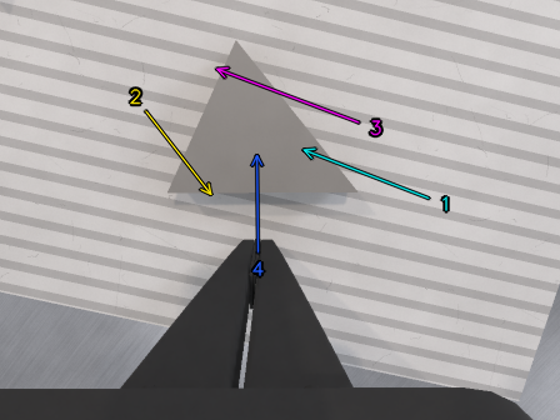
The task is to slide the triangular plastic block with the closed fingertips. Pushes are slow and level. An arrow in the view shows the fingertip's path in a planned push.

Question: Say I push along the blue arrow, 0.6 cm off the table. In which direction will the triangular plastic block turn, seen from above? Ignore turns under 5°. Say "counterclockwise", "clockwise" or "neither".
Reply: neither
